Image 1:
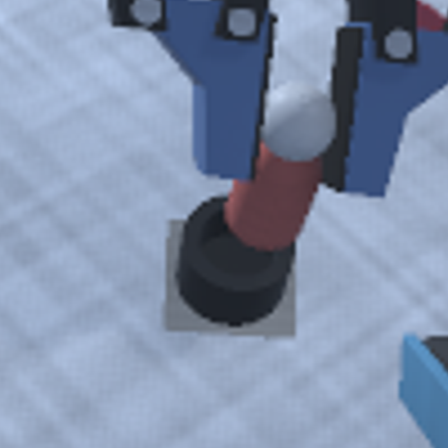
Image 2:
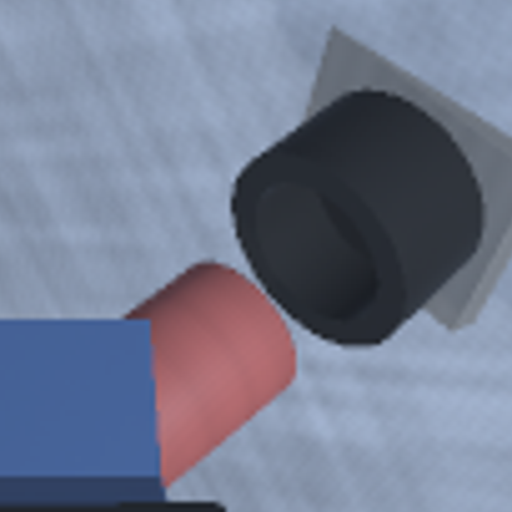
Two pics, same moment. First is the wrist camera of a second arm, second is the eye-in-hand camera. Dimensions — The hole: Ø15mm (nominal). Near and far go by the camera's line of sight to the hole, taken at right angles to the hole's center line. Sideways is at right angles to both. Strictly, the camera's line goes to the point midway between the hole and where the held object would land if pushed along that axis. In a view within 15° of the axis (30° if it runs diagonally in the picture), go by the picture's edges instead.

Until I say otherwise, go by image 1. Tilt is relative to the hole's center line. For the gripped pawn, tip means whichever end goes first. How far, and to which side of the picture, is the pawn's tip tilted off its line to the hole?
3° to the left
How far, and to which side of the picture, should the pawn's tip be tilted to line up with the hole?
3° to the right
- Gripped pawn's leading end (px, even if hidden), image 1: (264, 217)
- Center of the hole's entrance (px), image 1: (239, 241)
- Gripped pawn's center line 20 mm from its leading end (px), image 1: (286, 153)
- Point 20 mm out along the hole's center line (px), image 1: (253, 178)
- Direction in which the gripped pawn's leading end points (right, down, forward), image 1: [-0.07, 0.56, 0.83]
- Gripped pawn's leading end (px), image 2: (242, 324)
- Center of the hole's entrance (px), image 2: (314, 253)
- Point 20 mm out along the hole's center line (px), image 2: (163, 373)
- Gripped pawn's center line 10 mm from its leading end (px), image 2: (163, 386)
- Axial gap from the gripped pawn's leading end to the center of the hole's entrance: 8.8 mm
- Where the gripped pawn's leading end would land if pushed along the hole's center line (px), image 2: (304, 273)
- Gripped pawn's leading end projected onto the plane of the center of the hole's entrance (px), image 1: (258, 243)
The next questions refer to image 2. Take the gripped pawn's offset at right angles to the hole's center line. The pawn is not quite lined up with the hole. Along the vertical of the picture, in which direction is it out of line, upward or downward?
Downward
